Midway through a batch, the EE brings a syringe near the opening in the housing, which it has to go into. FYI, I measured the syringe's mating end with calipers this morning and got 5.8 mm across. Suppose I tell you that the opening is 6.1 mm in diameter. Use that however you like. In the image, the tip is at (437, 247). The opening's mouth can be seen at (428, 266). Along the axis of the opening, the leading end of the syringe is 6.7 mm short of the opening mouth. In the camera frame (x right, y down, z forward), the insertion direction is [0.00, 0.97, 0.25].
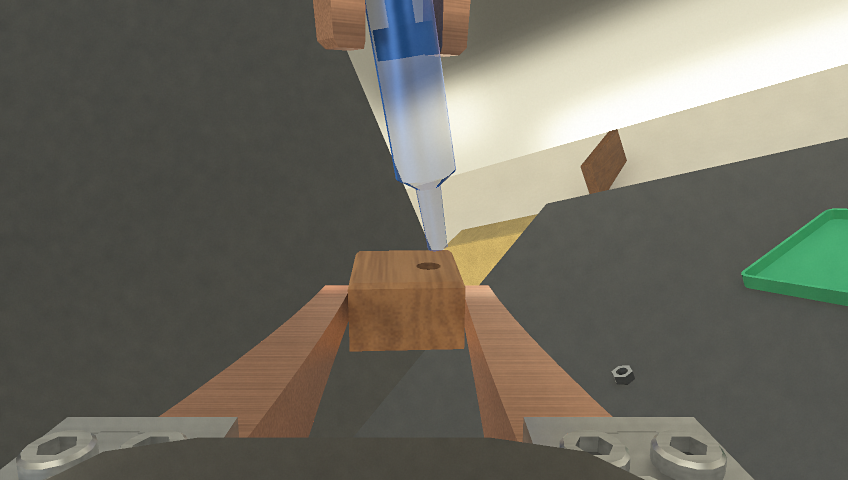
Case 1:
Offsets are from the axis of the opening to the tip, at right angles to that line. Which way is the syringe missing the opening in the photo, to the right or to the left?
It's missing it to the right.
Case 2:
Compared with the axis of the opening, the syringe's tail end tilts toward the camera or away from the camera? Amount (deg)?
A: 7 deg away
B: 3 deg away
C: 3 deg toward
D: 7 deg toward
D
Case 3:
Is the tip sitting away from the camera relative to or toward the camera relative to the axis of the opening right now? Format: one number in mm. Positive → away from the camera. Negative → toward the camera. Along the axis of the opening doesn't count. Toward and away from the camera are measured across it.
-6.6
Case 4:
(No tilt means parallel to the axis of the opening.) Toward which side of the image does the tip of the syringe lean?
Right
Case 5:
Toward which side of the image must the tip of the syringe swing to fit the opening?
Left
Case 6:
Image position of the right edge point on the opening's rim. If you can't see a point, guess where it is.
(440, 266)
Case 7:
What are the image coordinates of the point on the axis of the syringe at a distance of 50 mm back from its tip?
(401, 22)
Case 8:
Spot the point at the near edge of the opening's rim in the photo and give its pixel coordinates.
(428, 269)
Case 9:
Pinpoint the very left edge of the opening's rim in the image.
(416, 265)
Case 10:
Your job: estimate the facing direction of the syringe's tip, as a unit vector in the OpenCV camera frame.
[0.16, 0.92, 0.36]
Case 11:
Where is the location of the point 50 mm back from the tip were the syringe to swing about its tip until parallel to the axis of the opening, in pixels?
(440, 21)
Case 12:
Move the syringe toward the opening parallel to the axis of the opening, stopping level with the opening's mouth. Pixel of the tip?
(437, 274)
